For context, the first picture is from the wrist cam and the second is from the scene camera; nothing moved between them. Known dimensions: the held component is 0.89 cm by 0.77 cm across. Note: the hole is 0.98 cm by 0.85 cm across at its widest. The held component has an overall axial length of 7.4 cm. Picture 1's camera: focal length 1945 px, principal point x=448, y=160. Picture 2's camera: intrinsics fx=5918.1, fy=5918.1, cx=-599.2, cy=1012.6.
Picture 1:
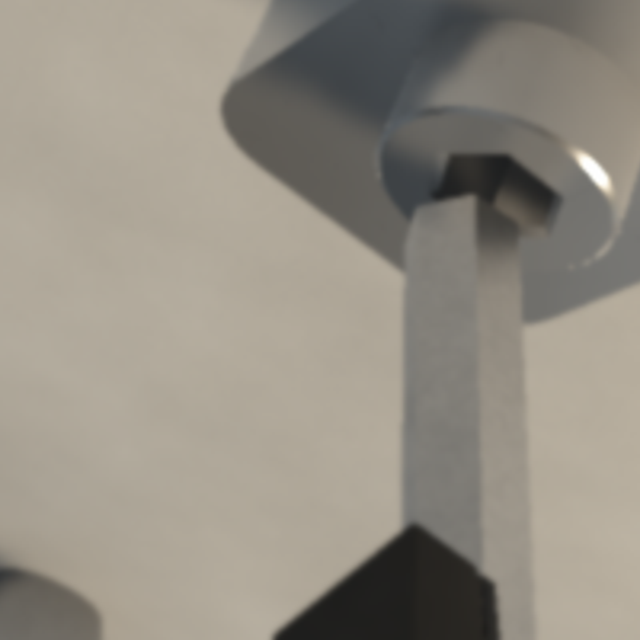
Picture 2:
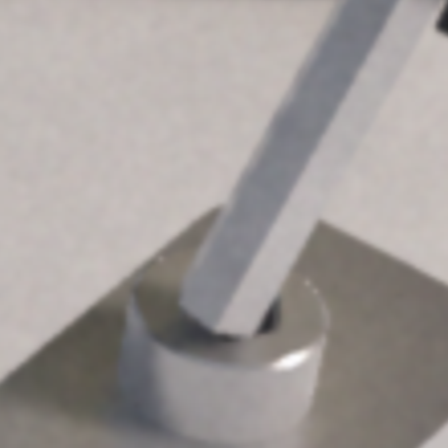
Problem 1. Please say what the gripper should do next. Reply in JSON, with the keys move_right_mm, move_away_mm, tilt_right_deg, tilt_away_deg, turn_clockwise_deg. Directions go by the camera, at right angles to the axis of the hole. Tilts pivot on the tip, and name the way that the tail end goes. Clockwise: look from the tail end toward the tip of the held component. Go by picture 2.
{"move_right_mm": 1.4, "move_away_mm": 3.6, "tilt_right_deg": -16, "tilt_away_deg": -11, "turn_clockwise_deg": -3}
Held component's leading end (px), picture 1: x=460, y=229
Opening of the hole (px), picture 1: x=494, y=196
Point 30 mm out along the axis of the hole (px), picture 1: x=360, y=546
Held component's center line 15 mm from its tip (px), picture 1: x=463, y=386
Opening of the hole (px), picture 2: x=230, y=305
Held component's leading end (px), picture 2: x=214, y=313
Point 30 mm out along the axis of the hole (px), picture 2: x=283, y=50
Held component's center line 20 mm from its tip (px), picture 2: x=309, y=142
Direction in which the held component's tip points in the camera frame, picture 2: [-0.37, 0.74, 0.57]
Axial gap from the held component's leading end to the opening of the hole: 0.14 cm
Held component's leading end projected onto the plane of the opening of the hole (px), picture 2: x=211, y=325
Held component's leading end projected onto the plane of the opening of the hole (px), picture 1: x=466, y=214
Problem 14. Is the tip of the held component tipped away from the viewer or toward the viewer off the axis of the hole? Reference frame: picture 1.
Away
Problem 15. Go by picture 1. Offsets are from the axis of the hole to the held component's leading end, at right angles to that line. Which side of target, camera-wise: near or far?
Far.
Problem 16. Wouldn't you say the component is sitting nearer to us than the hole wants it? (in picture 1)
No
